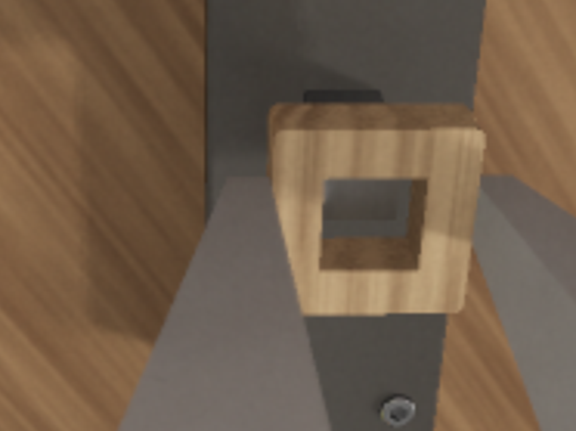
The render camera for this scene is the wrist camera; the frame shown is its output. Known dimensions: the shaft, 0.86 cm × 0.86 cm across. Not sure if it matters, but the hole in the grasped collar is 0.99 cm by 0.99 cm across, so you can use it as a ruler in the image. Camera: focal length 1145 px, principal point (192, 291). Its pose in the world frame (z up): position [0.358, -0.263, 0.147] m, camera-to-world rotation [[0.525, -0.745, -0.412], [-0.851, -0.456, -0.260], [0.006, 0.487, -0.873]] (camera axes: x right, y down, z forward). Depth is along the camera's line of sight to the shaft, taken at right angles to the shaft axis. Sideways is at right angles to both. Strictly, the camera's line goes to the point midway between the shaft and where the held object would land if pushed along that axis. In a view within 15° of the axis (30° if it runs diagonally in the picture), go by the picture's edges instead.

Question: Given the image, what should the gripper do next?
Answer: Move the grasped collar 0.05 cm toward the viewer. Then slide it straight on.
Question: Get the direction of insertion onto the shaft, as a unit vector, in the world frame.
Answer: [0.00, 0.00, -1.00]
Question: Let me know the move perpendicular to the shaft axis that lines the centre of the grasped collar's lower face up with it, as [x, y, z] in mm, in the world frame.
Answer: [0.3, 0.4, 0.0]
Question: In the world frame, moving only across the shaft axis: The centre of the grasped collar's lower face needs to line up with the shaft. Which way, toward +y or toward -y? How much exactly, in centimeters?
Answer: +y, 0.04 cm
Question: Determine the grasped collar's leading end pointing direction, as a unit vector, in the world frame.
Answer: [0.00, 0.00, -1.00]
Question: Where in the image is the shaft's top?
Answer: (358, 182)
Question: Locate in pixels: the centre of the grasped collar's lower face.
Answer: (362, 194)
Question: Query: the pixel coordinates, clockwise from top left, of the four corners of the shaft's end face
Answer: (319, 143), (403, 143), (396, 219), (315, 220)
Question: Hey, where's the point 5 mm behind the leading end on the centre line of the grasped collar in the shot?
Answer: (368, 215)
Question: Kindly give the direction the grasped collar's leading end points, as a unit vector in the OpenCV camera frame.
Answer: [-0.01, -0.48, 0.88]
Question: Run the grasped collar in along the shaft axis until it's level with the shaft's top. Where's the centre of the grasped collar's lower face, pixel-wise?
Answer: (359, 186)
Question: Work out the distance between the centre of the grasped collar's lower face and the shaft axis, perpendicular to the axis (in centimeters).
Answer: 0.05 cm
